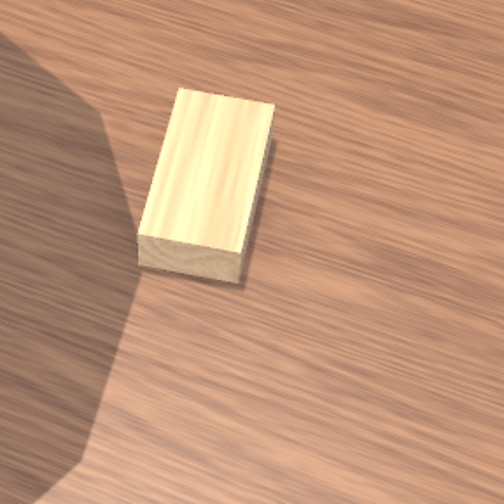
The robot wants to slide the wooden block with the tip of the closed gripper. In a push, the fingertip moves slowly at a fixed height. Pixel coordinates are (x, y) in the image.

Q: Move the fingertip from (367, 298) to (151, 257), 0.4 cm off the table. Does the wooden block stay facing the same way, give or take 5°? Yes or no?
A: No
